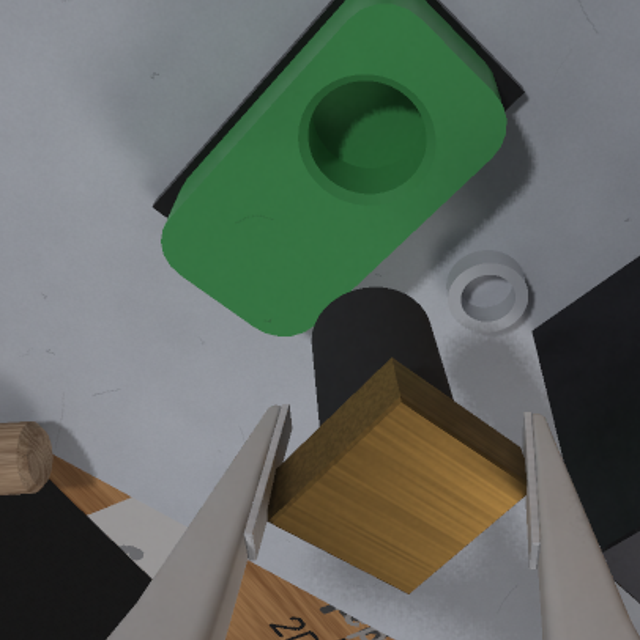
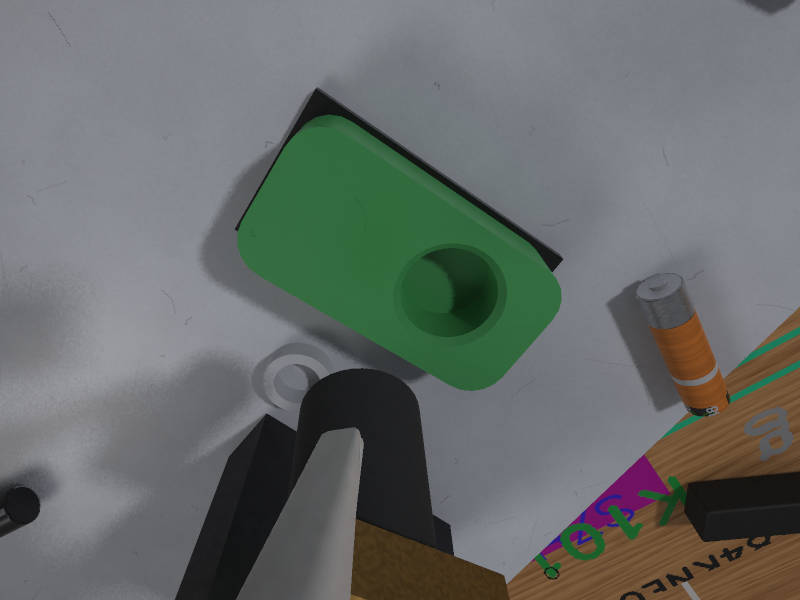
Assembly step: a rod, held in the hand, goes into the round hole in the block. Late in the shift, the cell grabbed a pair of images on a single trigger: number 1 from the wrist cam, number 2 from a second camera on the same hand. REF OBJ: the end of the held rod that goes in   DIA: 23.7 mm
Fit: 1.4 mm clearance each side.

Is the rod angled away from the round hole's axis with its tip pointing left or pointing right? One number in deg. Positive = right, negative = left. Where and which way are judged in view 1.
-7
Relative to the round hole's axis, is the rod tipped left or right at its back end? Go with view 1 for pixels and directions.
right
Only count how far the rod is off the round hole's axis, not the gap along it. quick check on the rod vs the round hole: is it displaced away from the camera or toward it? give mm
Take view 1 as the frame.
away from the camera, 22.6 mm
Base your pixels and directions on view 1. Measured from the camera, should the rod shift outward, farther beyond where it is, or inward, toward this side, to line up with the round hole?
Inward
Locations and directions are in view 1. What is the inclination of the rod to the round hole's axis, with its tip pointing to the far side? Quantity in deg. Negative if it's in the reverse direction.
1
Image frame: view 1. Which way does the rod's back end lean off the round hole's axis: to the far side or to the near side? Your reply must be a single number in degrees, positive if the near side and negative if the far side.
1
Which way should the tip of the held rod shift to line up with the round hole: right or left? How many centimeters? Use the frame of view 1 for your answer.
0.23 cm left
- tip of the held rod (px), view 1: (372, 339)
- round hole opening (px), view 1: (367, 142)
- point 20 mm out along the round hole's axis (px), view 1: (365, 179)
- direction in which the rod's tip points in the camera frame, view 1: [-0.20, -0.56, 0.80]
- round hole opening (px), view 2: (450, 297)
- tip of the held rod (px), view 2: (360, 415)
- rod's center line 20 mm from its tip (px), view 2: (359, 498)
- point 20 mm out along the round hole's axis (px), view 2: (458, 333)
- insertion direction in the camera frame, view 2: [-0.02, -0.42, 0.91]
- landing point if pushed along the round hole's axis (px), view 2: (367, 314)
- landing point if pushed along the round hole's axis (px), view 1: (374, 234)
